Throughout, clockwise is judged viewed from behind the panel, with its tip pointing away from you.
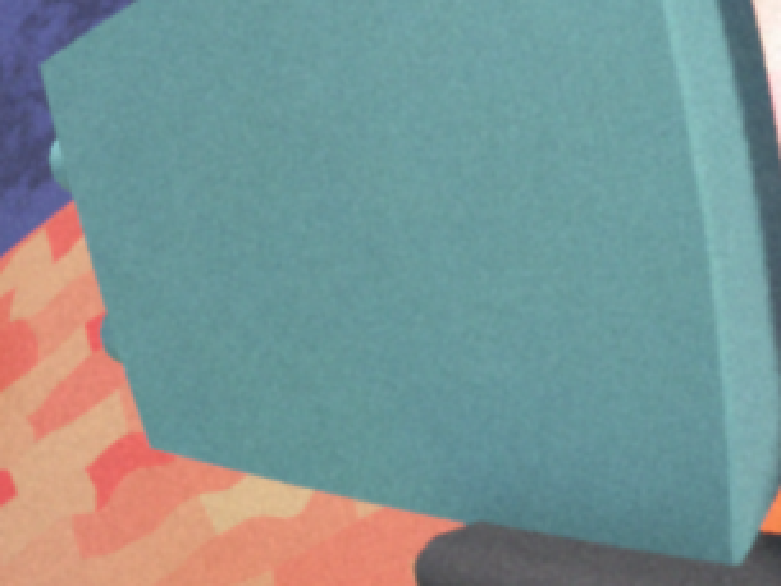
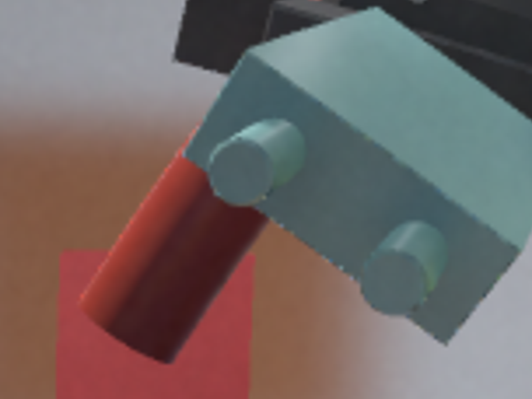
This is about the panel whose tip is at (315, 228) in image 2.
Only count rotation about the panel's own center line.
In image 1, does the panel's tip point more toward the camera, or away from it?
away
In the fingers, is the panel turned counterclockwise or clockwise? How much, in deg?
counterclockwise, 19°
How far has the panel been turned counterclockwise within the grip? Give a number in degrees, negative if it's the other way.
19
